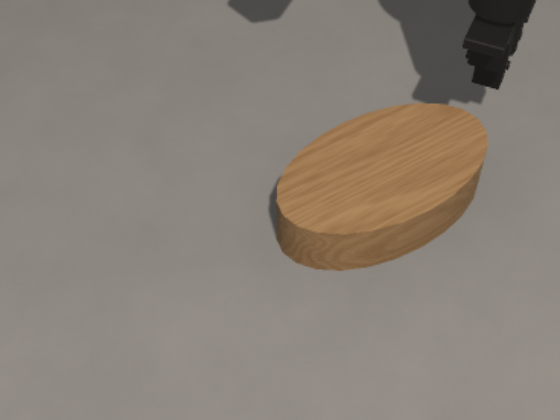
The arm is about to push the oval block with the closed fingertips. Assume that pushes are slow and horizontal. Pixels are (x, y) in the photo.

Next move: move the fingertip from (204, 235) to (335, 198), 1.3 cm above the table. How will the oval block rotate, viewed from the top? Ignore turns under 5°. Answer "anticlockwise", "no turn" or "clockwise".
no turn

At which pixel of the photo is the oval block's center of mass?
(382, 183)

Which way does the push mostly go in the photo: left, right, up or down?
right
